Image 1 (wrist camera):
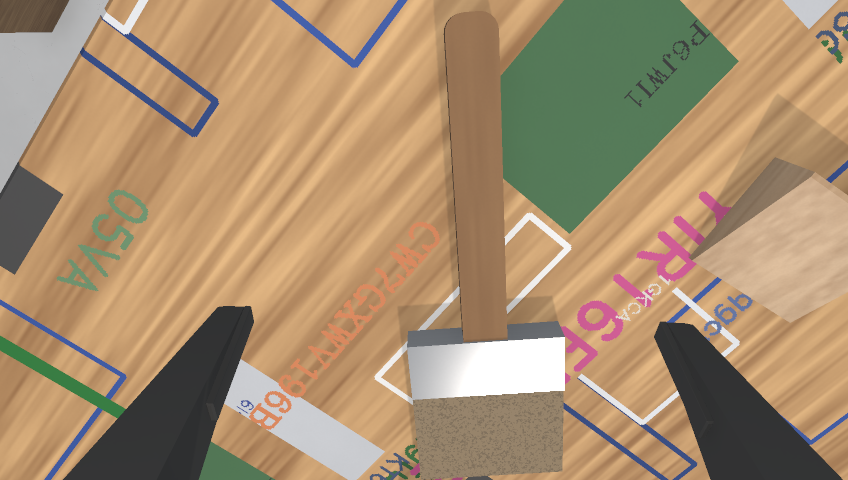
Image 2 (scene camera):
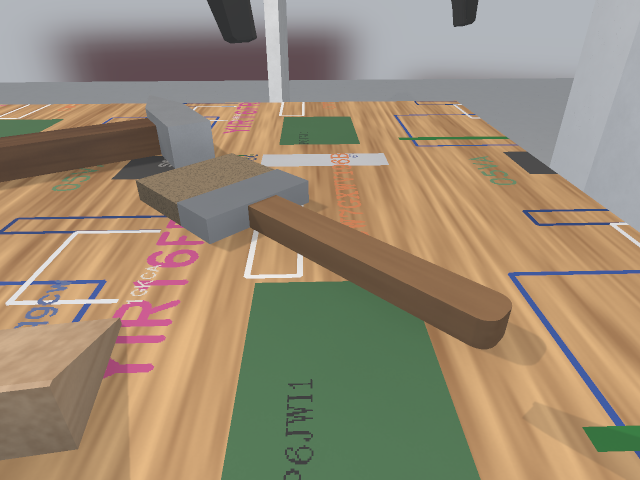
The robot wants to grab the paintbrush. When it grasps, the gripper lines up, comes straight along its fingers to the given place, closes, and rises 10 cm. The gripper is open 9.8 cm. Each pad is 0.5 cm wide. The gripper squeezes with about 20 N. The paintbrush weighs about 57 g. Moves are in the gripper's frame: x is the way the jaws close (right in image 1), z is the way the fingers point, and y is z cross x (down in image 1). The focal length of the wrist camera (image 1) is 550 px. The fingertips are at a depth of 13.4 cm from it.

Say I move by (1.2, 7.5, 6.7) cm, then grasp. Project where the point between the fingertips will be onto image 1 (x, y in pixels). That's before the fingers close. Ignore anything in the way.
(465, 337)

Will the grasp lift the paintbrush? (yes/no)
yes

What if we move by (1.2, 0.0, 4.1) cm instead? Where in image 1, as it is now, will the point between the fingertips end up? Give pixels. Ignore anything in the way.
(489, 227)

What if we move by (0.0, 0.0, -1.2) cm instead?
(457, 357)

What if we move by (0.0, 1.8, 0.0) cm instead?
(450, 369)

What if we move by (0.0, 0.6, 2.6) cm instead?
(451, 271)
